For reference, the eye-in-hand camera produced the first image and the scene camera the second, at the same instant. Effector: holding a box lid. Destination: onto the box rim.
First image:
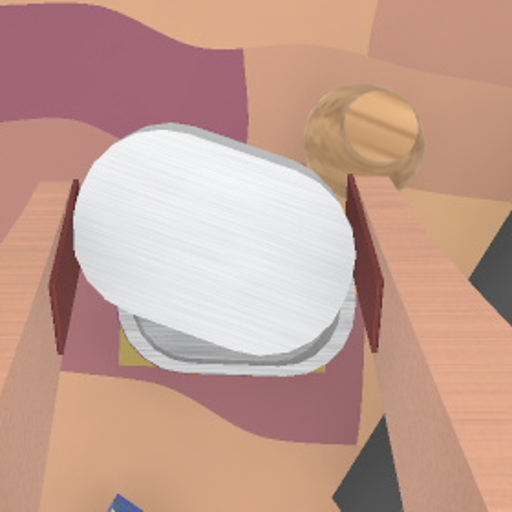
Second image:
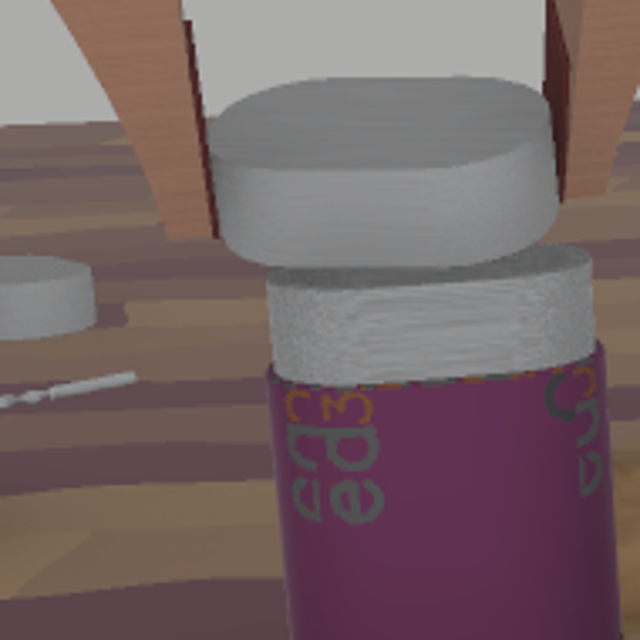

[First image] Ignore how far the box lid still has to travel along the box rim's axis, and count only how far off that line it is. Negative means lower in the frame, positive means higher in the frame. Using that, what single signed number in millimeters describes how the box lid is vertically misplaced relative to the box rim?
+13.2 mm
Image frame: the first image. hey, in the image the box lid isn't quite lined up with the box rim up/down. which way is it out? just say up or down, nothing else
up
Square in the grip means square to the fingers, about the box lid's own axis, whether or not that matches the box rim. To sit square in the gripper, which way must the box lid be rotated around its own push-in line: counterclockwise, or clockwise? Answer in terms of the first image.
It must be rotated counterclockwise, by 20 degrees.
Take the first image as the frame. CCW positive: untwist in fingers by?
+20°
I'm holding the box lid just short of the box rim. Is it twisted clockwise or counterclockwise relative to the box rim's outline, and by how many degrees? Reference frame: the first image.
Clockwise, 18 degrees.
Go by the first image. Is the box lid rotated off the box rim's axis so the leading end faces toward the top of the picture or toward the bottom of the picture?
Up
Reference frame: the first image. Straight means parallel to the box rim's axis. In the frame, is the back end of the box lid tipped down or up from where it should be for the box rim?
down
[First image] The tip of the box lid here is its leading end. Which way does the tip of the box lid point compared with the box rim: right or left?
Right
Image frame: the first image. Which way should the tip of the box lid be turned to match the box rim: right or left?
Left
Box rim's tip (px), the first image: [235, 293]
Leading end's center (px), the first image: [215, 224]
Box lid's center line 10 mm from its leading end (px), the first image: [212, 235]
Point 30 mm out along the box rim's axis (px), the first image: [245, 293]
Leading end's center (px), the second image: [393, 218]
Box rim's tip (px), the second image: [429, 265]
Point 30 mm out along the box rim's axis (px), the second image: [414, 62]
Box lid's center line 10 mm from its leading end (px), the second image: [384, 158]
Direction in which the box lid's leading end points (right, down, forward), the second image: [0.03, 0.86, 0.51]
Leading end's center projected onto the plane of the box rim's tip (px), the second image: [395, 252]
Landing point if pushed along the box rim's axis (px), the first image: [214, 226]
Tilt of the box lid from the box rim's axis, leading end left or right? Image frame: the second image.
Right
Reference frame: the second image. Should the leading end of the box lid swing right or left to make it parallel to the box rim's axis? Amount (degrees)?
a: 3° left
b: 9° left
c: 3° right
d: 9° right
a
